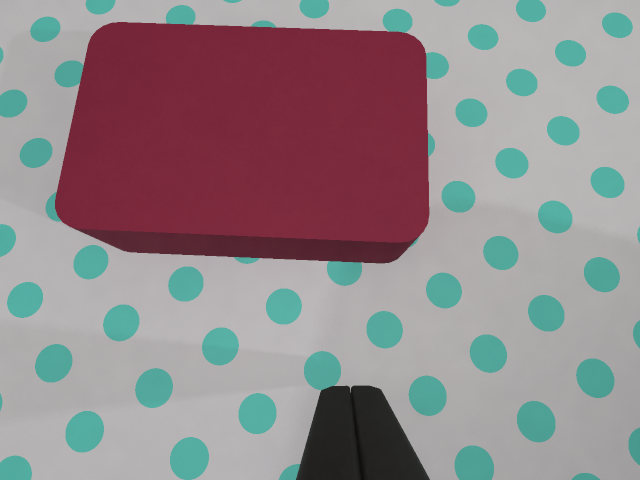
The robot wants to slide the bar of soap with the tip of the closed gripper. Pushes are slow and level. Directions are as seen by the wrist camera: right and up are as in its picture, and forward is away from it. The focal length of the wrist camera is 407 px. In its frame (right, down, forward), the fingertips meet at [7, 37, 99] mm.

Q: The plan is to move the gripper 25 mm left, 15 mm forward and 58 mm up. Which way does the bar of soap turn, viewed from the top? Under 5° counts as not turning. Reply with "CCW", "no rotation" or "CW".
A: no rotation
